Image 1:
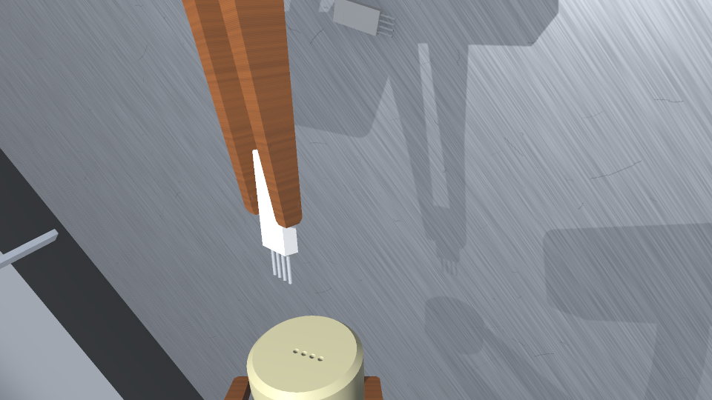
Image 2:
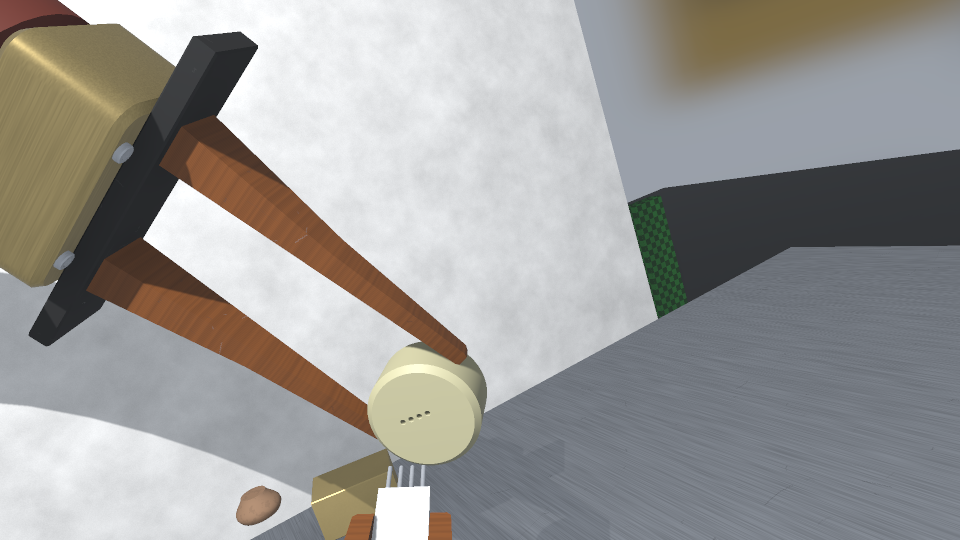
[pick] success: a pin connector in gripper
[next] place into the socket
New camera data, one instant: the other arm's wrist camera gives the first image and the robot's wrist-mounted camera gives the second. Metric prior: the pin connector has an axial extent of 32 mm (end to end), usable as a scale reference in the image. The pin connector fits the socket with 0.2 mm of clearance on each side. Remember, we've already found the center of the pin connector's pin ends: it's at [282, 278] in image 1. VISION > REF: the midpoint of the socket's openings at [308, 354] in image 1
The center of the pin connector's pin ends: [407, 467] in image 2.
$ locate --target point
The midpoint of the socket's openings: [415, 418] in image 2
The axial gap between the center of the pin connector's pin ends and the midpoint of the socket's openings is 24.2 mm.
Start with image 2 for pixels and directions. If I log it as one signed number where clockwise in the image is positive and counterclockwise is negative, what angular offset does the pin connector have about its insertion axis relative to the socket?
26°
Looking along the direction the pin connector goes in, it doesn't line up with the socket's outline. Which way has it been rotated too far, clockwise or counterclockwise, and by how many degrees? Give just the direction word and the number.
clockwise 26
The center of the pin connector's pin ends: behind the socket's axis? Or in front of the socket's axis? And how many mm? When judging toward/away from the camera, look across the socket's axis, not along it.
3.6 mm in front
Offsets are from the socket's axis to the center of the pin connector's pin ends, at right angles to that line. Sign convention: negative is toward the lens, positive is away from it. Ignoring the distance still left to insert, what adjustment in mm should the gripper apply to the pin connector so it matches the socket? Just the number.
3.6
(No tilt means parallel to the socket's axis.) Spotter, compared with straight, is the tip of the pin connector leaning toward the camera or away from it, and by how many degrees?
Toward the camera, 3°
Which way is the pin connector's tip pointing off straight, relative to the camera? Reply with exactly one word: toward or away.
toward
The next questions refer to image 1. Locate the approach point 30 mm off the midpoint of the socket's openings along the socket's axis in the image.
[296, 260]
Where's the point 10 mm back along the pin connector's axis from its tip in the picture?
[279, 240]
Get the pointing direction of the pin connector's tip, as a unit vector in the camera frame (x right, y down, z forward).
[0.05, 0.97, 0.24]
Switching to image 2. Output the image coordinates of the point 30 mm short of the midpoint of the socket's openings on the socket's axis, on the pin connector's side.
[386, 491]
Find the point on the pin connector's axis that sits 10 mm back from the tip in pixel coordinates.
[404, 500]
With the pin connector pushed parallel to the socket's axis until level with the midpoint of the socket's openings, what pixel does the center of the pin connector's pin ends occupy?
[427, 410]
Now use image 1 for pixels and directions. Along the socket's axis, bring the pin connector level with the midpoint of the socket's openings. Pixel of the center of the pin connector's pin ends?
[293, 352]
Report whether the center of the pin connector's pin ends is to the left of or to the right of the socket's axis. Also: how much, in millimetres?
3.9 mm left
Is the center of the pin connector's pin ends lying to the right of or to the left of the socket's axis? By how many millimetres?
3.9 mm left
